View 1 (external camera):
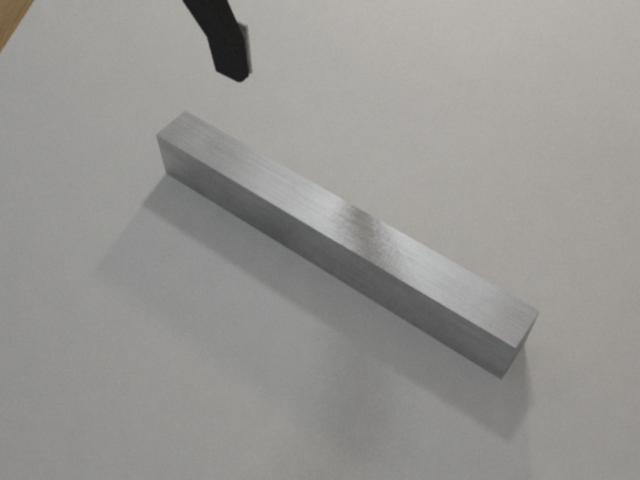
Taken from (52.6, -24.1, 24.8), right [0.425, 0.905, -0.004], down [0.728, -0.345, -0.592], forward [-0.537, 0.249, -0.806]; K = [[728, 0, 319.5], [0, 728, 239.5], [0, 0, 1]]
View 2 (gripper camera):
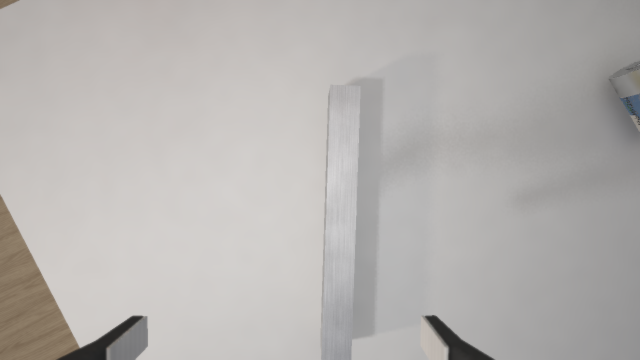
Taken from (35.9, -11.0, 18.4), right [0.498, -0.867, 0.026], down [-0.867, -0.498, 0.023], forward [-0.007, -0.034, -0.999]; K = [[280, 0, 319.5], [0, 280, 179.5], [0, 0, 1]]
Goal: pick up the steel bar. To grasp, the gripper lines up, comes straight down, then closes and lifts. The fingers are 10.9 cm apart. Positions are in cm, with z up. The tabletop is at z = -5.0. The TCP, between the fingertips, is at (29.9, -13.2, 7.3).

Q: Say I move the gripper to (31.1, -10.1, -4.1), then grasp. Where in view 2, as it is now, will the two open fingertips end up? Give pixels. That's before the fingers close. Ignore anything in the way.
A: (204, 218) and (340, 220)

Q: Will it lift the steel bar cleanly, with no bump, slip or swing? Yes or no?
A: No

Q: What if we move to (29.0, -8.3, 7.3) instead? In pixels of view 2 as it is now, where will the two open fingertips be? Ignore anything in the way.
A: (25, 289) and (304, 289)

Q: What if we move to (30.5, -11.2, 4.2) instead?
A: (153, 267) and (369, 267)

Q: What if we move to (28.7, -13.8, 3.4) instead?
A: (189, 314) and (391, 314)
